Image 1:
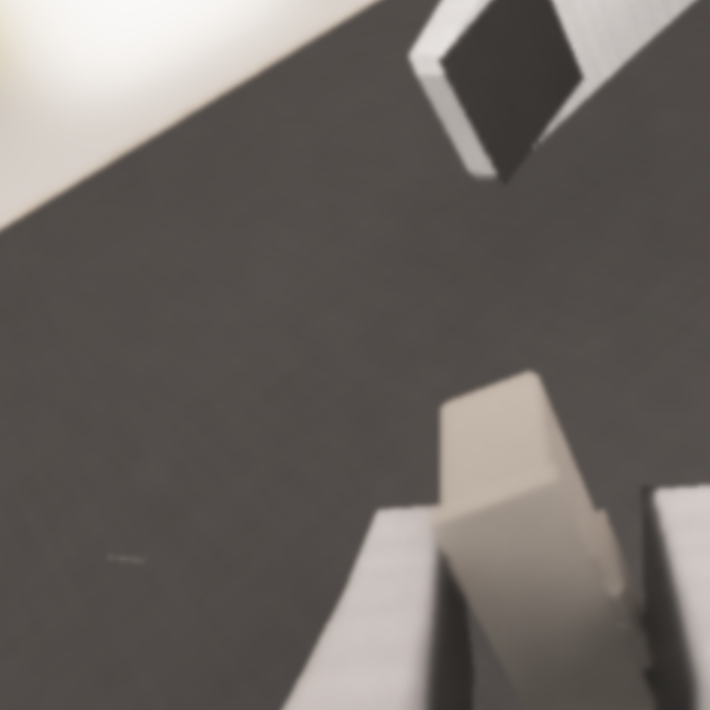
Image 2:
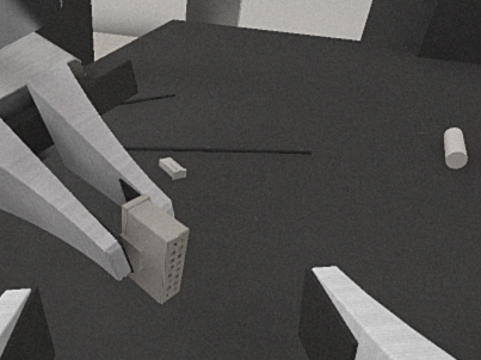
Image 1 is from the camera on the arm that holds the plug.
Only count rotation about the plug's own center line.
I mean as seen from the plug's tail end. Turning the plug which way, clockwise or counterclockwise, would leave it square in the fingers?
clockwise
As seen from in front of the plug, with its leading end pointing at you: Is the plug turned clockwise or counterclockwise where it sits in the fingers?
clockwise
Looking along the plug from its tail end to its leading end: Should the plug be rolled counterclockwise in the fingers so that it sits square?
no
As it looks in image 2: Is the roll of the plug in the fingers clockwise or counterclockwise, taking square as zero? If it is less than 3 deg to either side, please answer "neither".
clockwise
